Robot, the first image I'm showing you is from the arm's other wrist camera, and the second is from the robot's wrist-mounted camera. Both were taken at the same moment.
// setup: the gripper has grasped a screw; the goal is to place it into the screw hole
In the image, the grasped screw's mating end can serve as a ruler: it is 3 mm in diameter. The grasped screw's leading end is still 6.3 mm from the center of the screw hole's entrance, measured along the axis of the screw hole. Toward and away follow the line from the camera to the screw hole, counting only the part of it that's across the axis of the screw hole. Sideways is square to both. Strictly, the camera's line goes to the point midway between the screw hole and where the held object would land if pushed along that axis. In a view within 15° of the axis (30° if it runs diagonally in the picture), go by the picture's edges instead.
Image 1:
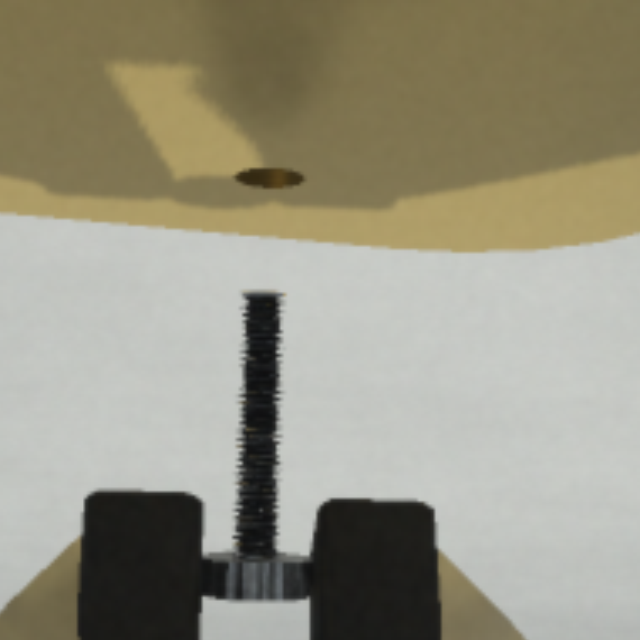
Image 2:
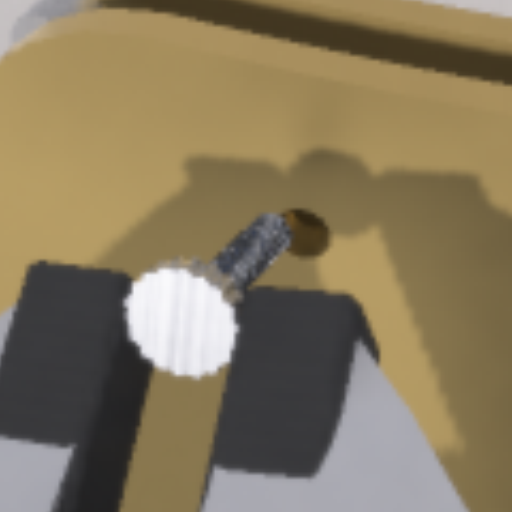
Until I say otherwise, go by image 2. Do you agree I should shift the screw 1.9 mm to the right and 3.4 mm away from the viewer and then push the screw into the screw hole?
Not yet. Tilt the screw's rear end 6.7 degrees to the right and 10.8 degrees away from the viewer, pivoting on its tip. Then make that move, and push it straight in.
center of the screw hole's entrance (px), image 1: (269, 178)
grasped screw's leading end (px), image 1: (263, 292)
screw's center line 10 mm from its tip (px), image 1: (258, 453)
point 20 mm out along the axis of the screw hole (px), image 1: (260, 502)
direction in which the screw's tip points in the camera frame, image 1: [0.03, -1.00, 0.09]
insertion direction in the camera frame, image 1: [0.02, -0.95, 0.31]
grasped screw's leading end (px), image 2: (272, 232)
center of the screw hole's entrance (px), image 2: (302, 233)
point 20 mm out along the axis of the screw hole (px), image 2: (226, 387)
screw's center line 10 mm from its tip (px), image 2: (226, 277)
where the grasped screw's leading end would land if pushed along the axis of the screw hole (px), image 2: (295, 189)
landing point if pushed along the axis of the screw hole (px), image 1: (266, 195)
